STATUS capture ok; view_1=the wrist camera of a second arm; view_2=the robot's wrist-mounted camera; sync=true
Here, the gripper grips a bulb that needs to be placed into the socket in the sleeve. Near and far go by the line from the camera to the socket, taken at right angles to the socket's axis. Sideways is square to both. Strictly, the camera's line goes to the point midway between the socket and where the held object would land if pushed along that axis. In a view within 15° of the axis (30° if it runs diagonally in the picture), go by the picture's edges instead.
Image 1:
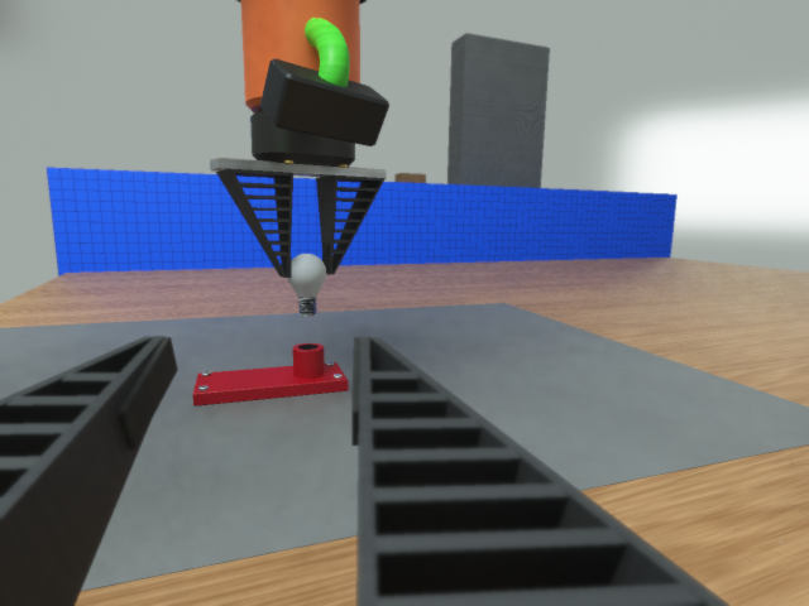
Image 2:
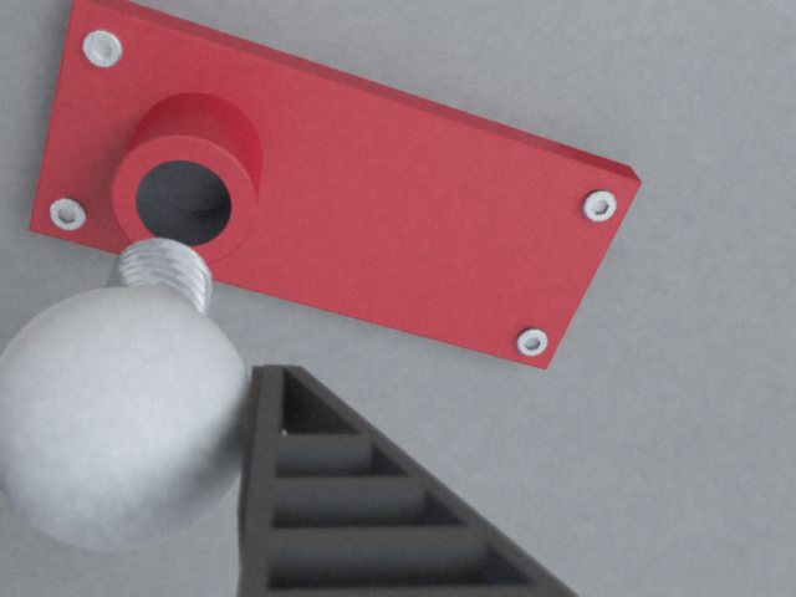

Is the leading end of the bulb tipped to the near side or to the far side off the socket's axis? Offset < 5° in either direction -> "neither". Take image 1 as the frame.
neither
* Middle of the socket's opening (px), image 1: (308, 346)
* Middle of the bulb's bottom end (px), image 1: (307, 314)
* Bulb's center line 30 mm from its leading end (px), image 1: (306, 267)
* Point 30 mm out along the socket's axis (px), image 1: (307, 301)
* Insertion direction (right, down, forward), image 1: [-0.02, 0.98, 0.18]
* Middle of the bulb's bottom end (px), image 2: (162, 280)
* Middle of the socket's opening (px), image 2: (183, 204)
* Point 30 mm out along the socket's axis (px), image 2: (150, 317)
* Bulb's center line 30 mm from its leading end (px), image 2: (116, 439)
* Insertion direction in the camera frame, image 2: [-0.07, -0.50, 0.86]
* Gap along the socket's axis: 21.3 mm
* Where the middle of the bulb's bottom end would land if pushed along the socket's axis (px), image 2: (183, 205)
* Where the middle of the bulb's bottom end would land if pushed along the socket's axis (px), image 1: (308, 346)
